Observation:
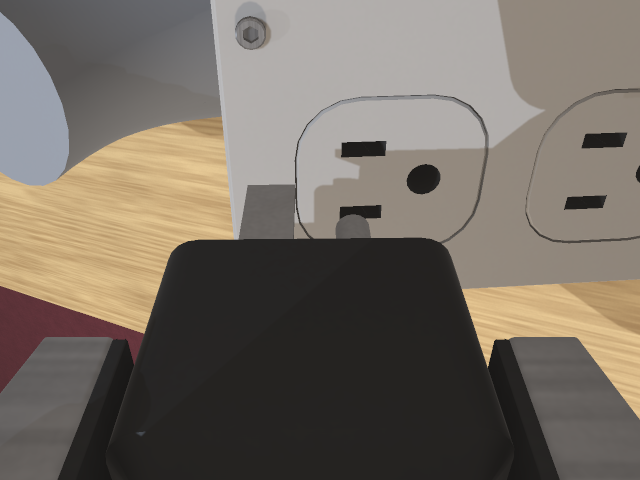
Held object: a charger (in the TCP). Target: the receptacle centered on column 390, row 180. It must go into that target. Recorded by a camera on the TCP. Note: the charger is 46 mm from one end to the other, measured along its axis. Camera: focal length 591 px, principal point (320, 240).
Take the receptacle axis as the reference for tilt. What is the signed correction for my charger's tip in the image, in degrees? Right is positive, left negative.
-3.9°
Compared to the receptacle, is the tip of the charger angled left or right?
Right.
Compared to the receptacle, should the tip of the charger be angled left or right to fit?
Left.
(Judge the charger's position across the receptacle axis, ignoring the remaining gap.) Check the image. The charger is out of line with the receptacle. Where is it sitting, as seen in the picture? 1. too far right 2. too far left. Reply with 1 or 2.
2
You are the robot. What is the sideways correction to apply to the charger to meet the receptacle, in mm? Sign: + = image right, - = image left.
+13.9 mm
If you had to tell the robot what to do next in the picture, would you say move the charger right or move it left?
I'd say move it right.
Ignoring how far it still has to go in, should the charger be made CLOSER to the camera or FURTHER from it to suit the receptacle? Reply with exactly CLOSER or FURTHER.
FURTHER
